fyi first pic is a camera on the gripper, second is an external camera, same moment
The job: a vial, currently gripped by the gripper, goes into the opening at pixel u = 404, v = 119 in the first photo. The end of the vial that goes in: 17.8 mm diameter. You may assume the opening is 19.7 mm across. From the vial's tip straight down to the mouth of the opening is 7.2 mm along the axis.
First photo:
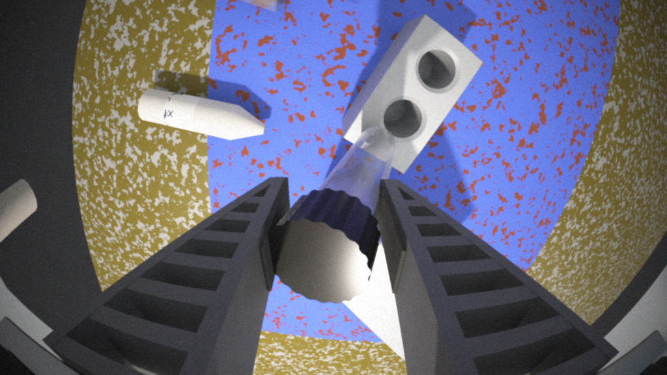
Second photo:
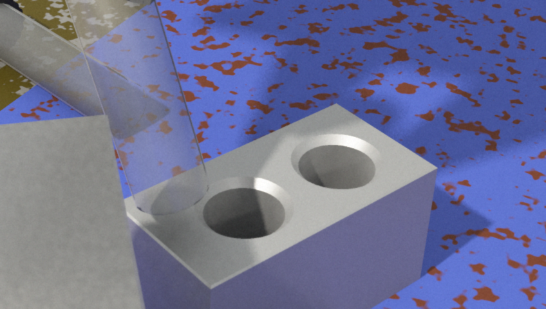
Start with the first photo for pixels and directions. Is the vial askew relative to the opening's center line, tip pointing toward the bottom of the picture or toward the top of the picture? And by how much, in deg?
Down, 1°
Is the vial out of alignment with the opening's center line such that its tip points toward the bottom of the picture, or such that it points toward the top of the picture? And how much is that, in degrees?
Down, 1°
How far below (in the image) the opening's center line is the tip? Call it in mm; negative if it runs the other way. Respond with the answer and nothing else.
10.6
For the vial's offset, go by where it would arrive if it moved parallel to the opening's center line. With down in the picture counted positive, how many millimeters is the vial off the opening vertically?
10.6 mm
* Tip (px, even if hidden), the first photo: [377, 144]
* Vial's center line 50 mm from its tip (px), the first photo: [353, 192]
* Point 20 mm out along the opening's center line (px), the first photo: [415, 131]
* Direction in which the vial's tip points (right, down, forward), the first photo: [0.29, -0.42, 0.86]
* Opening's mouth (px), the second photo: [244, 206]
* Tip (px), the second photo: [173, 195]
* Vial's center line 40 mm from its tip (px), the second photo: [122, 37]
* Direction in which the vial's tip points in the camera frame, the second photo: [0.22, 0.85, 0.48]
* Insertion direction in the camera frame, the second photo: [-0.04, 0.81, 0.58]
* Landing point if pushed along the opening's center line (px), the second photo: [173, 219]
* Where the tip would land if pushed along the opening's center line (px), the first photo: [375, 140]
